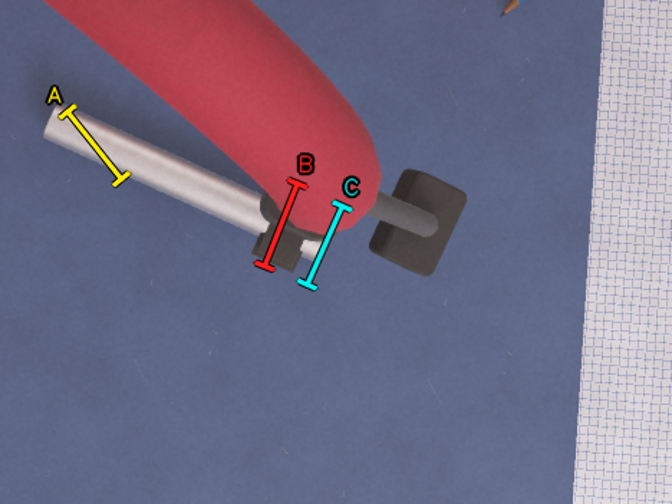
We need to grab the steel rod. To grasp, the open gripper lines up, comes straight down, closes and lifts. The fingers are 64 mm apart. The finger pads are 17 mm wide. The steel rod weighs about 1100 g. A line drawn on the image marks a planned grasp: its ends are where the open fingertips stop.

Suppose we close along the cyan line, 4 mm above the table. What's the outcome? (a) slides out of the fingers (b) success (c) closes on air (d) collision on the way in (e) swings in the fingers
e
